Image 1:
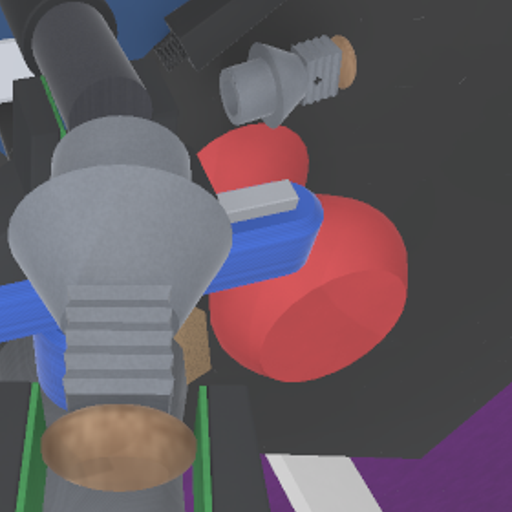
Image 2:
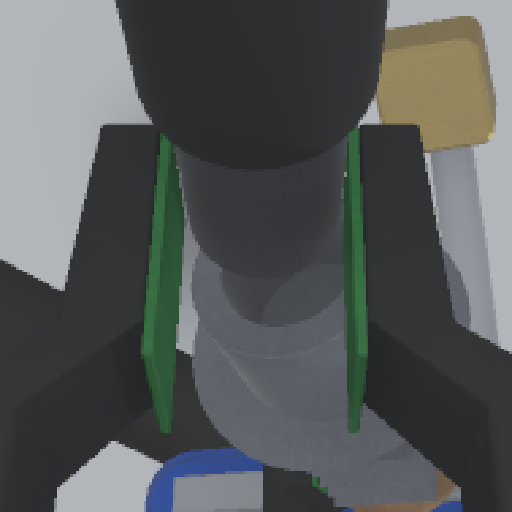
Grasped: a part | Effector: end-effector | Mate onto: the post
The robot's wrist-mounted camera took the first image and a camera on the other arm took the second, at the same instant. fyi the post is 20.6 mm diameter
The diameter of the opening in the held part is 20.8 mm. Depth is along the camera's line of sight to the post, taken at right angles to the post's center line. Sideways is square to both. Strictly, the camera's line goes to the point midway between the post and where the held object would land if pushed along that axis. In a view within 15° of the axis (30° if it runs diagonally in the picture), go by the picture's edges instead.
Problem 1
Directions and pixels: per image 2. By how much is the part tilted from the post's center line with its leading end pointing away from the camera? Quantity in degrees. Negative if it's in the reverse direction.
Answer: 11
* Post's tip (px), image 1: (110, 118)
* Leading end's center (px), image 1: (121, 168)
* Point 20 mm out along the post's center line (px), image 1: (137, 169)
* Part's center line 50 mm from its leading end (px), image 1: (119, 367)
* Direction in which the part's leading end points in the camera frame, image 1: [0.00, -0.89, 0.45]
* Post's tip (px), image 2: (264, 206)
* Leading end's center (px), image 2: (287, 262)
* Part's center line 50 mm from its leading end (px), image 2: (372, 407)
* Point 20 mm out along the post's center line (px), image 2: (267, 263)
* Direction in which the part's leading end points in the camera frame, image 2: [-0.30, -0.61, -0.73]
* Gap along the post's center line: 17.5 mm
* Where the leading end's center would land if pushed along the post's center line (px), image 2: (286, 212)
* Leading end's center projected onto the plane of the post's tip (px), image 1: (98, 123)
